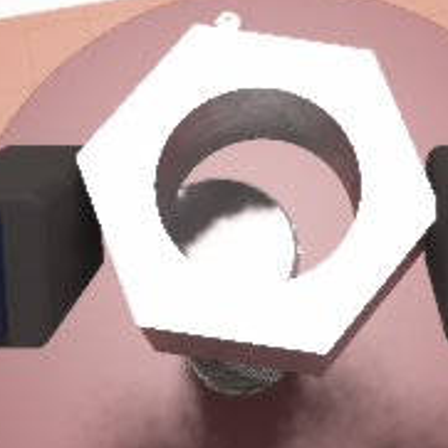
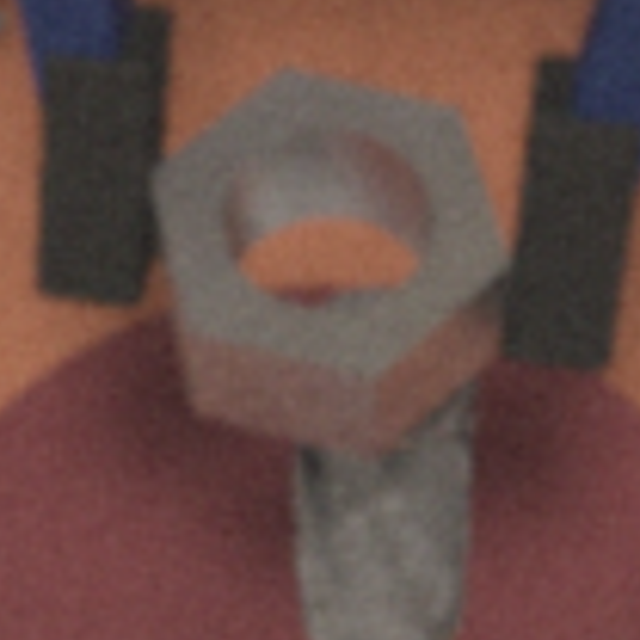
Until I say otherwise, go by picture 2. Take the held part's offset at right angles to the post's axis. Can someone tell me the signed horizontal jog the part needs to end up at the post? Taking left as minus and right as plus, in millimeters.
+6 mm
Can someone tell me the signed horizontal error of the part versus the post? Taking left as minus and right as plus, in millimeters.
-6 mm
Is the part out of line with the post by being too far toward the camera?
No
